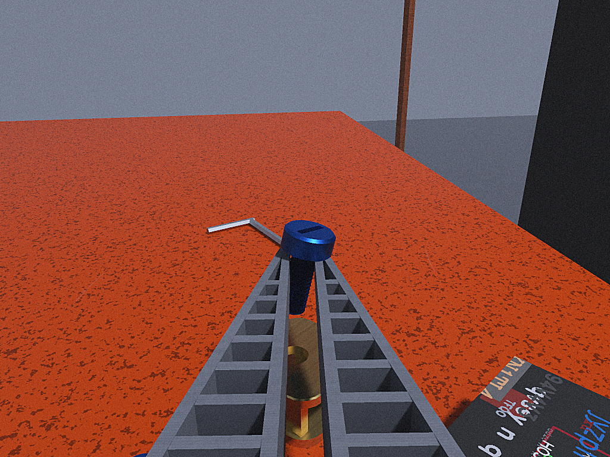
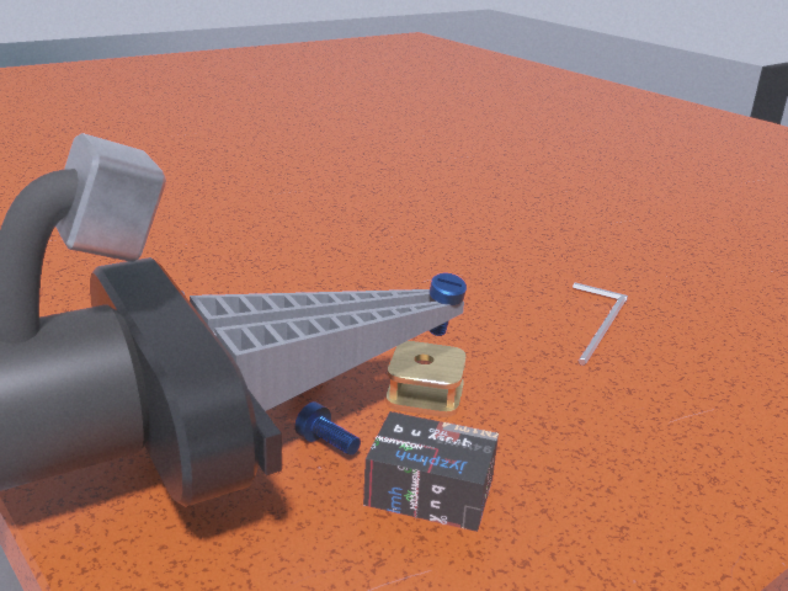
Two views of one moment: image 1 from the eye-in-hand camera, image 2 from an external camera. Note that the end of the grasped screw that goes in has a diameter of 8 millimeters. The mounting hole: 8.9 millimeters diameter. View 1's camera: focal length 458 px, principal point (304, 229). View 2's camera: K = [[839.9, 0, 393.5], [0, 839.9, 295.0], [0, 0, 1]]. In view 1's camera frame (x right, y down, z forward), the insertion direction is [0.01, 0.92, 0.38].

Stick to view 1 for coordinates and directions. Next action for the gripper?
Tilt the grasped screw's rear end 12.6° left, pivoting on its tip. Shift the grasped screw 6 mm towards the camera. Then push it straight in.
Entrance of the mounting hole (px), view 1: (294, 355)
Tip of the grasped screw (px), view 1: (292, 308)
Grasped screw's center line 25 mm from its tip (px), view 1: (309, 235)
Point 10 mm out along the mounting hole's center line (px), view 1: (293, 327)
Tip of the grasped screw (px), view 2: (437, 330)
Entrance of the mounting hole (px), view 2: (424, 359)
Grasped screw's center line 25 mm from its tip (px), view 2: (448, 285)
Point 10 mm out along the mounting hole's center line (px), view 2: (425, 339)
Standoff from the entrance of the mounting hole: 13 mm
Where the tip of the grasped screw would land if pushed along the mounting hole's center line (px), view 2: (435, 355)
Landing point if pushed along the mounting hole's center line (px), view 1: (292, 342)

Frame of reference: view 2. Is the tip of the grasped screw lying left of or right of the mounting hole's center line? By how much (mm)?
Right, 5 mm

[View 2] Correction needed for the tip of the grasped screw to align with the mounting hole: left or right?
Left
